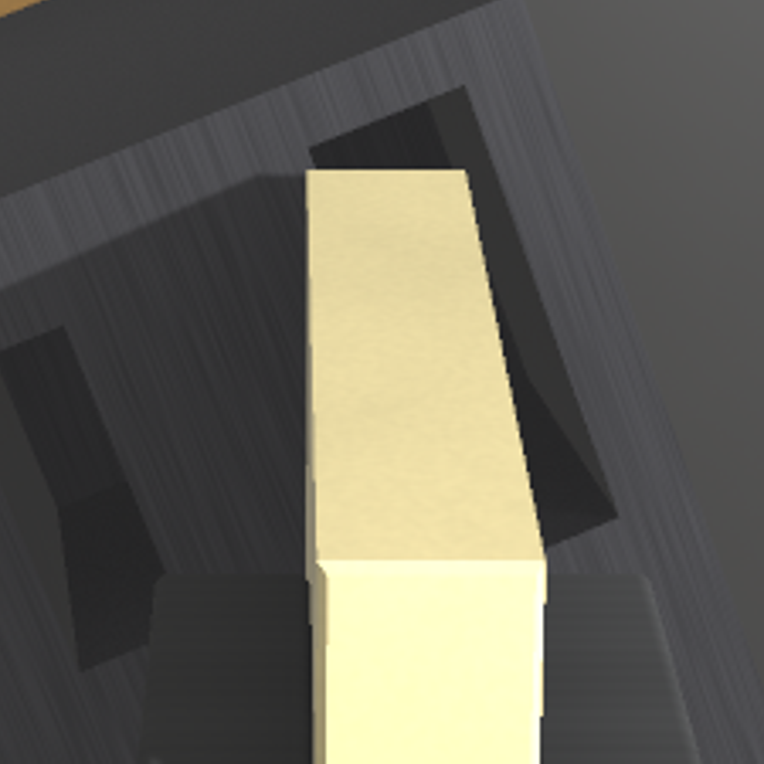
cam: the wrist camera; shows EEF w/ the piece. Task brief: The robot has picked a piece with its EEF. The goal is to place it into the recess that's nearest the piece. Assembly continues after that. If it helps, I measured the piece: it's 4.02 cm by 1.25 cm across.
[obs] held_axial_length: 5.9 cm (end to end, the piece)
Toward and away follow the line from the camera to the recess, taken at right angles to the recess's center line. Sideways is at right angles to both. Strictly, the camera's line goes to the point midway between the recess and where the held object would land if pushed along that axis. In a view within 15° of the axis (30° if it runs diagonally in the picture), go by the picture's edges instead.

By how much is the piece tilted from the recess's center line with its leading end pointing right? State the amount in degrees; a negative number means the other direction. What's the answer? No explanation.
10

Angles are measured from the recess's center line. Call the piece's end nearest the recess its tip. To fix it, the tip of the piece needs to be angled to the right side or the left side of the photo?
It needs to be angled to the left side.

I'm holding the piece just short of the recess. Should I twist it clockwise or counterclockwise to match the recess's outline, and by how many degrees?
Counterclockwise, 20 degrees.

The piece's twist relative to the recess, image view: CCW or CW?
CW

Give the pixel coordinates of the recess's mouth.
[467, 337]

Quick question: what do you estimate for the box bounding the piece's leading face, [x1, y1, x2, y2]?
[312, 173, 457, 611]

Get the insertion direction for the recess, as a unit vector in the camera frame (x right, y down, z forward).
[-0.16, -0.18, 0.97]

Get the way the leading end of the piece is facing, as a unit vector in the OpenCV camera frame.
[0.00, -0.24, 0.97]

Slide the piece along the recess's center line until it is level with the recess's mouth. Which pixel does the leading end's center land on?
[375, 383]

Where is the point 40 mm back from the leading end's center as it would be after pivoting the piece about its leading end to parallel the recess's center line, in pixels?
[507, 652]
